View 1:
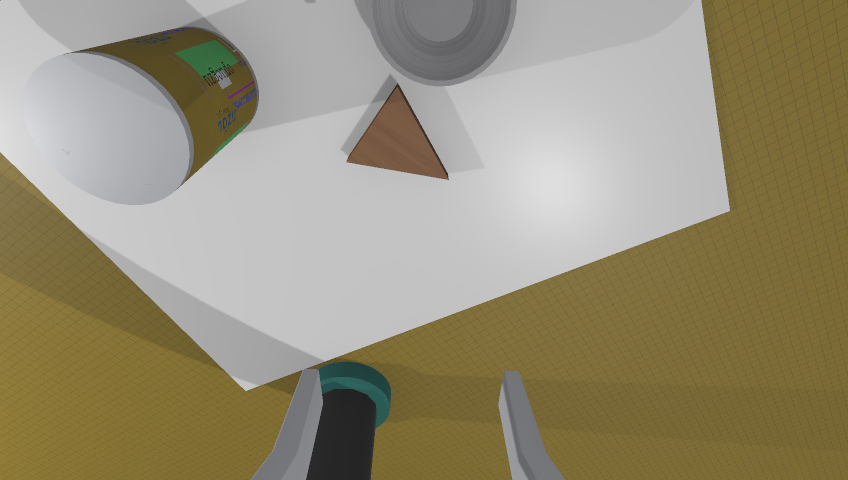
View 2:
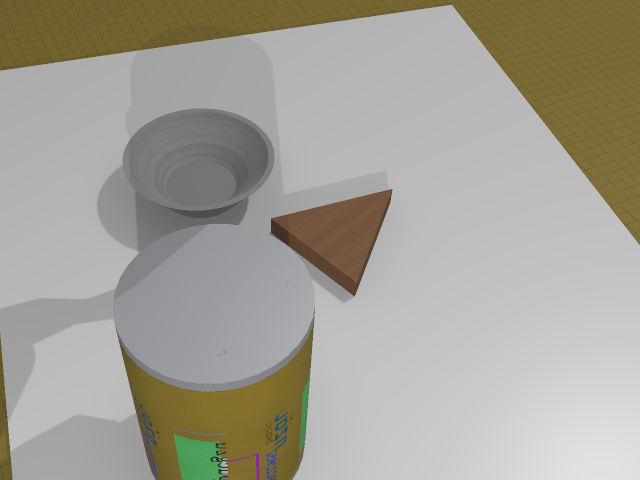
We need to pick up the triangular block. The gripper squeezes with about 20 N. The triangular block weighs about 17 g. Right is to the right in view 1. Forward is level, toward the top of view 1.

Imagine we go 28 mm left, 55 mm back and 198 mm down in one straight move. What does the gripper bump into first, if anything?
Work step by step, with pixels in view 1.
Path of the gripper's tip: (411, 388) to (379, 235)
Height above the table: 214 mm to 17 mm
Nothing is in the way.
Answer: Nothing
